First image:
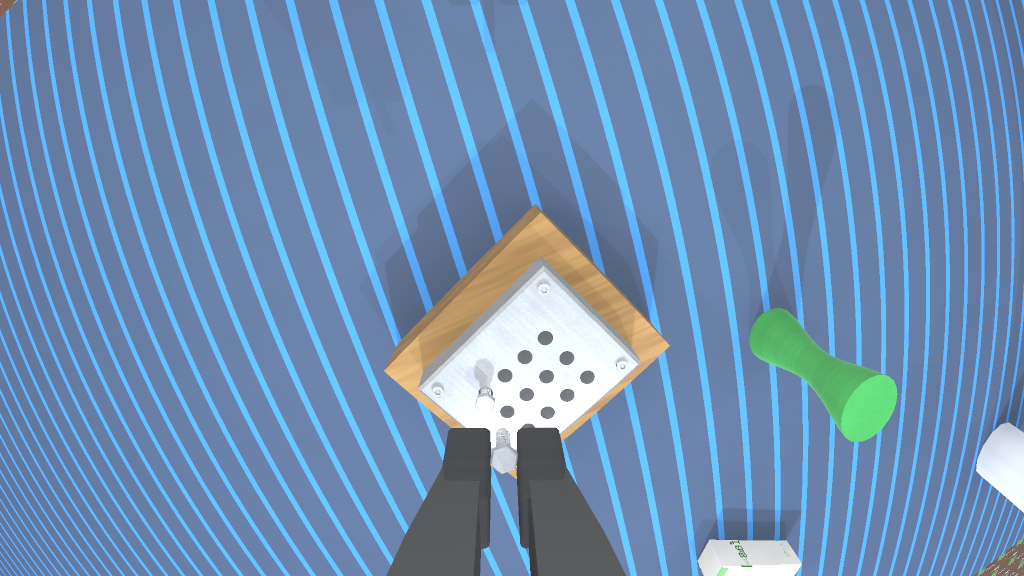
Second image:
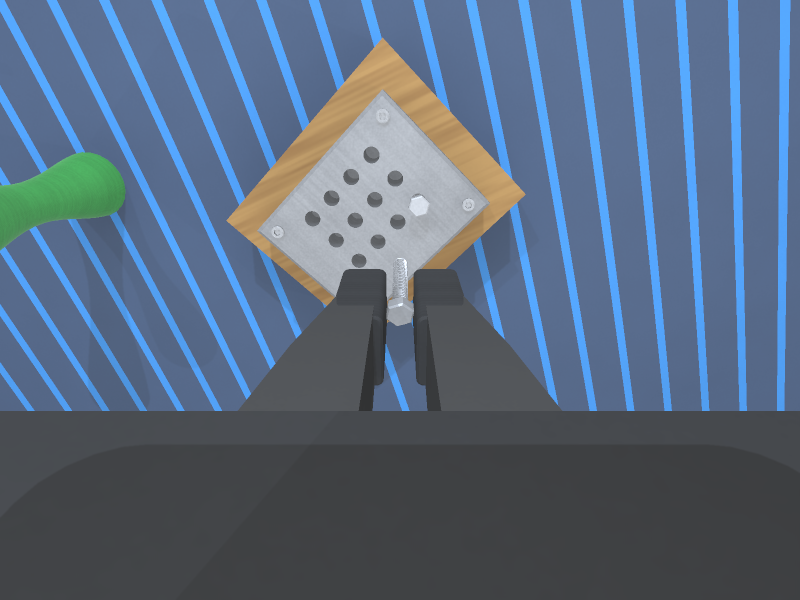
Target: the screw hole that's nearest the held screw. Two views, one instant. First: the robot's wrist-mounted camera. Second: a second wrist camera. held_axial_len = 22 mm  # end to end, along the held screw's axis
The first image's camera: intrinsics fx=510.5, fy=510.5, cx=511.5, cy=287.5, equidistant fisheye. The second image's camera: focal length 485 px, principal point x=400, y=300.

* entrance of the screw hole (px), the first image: x=505, y=375
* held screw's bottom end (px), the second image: x=400, y=263
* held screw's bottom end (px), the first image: x=502, y=434
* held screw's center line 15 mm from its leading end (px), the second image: x=400, y=297
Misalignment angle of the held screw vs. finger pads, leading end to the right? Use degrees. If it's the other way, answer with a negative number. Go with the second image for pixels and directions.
+1
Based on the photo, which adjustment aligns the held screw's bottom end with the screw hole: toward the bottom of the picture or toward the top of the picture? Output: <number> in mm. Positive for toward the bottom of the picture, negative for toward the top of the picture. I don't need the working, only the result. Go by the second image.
-1.2
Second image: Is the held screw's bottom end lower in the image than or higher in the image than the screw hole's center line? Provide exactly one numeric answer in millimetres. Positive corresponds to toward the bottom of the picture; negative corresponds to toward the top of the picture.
+1.2
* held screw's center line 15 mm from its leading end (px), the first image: x=503, y=451
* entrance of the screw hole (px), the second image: x=397, y=221
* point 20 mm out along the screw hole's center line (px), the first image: x=505, y=402
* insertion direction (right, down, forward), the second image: [0.00, -0.39, 0.92]
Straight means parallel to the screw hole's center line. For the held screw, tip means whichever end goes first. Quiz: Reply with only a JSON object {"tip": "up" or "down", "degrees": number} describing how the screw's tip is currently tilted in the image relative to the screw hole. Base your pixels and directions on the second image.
{"tip": "up", "degrees": 15}
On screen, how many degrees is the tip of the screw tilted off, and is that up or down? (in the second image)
15°, up
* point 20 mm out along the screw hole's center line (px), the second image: x=397, y=237
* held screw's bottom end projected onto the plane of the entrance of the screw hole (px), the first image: x=502, y=372
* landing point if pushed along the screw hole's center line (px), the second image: x=400, y=225
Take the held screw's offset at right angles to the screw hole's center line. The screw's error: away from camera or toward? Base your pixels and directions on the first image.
Toward the camera.
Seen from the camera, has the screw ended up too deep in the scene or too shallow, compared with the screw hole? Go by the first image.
Too shallow
